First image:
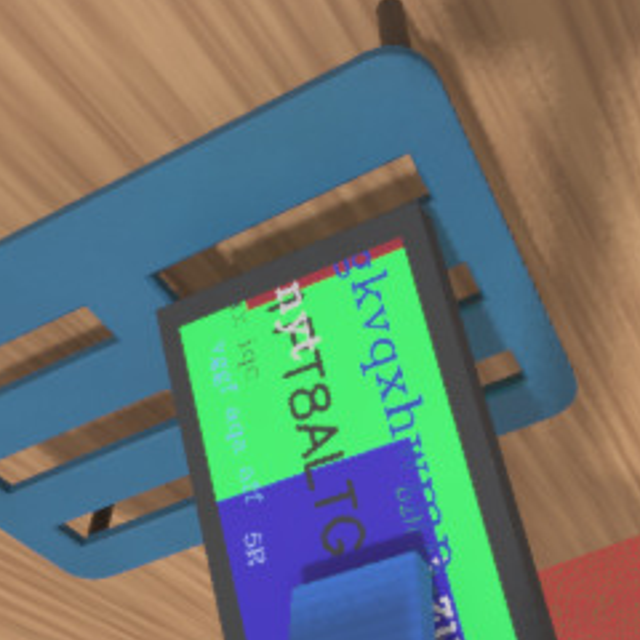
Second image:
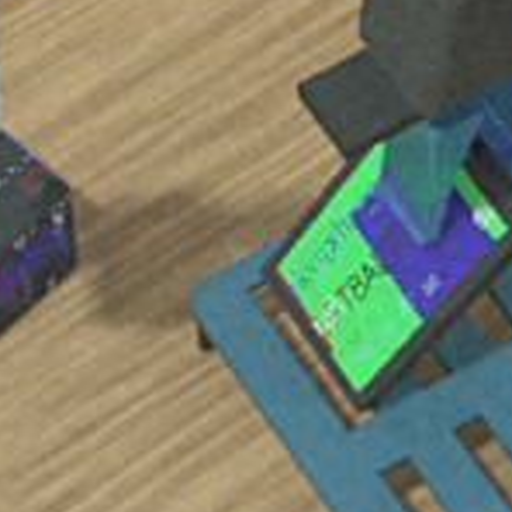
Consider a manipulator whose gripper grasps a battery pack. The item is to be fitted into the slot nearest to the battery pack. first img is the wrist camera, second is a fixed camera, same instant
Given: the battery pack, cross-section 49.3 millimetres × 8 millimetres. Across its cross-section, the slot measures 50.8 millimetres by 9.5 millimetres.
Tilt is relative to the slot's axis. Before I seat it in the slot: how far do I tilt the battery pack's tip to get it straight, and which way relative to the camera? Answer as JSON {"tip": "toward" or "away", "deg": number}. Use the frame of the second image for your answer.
{"tip": "away", "deg": 21}
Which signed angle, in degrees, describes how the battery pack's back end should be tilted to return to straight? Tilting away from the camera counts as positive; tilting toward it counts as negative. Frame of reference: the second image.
-21°
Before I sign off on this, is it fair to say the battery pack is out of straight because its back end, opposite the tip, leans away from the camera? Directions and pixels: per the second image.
Yes
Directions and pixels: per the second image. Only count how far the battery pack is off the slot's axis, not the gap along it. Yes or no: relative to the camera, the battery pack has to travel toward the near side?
Yes
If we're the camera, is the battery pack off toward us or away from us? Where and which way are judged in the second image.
away from us
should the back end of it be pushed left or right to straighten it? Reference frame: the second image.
left
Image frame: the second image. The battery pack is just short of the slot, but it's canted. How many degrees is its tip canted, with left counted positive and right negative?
+26°
